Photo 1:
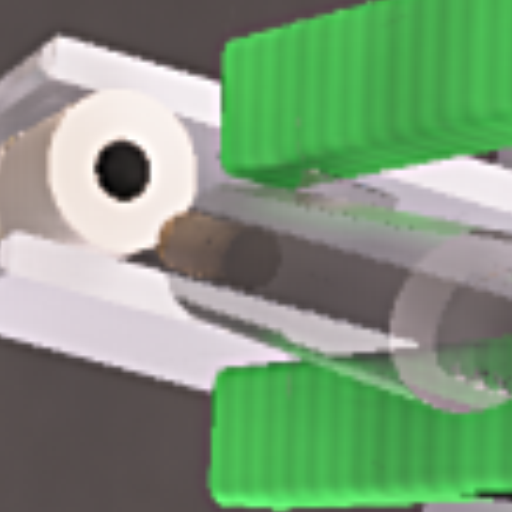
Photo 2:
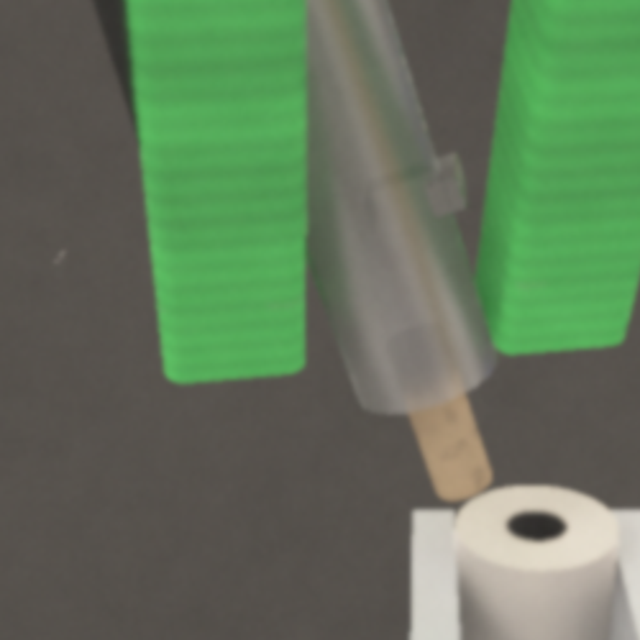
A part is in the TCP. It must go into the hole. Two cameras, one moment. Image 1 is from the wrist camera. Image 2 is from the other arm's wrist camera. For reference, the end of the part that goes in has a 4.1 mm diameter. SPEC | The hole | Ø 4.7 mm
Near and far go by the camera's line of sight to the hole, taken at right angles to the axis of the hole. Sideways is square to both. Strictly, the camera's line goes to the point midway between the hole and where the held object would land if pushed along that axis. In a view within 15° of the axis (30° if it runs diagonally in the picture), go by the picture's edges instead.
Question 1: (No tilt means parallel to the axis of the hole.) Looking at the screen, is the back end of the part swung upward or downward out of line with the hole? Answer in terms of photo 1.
downward
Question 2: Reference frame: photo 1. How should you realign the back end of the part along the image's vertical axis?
Tilt it up
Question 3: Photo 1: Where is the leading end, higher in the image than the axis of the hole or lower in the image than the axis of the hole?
Lower
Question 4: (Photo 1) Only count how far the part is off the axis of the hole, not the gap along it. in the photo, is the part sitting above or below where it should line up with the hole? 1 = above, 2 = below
2
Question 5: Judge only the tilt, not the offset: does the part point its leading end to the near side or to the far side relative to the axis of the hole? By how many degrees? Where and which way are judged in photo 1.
Far side, 12 deg
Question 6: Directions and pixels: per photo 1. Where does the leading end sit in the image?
(182, 240)
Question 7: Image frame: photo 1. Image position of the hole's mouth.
(123, 170)
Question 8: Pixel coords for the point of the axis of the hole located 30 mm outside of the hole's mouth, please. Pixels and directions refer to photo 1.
(363, 62)
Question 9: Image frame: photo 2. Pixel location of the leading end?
(464, 485)
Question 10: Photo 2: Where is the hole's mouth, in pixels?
(536, 525)
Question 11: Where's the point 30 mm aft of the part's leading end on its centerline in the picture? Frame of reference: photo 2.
(321, 65)
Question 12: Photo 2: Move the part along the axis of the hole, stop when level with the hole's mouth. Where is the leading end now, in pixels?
(463, 549)
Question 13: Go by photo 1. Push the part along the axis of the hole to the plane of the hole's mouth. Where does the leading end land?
(146, 253)
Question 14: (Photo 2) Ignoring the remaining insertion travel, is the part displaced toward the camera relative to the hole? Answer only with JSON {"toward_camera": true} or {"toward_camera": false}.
{"toward_camera": true}
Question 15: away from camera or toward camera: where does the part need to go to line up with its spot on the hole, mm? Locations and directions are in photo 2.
away from camera, 3.6 mm
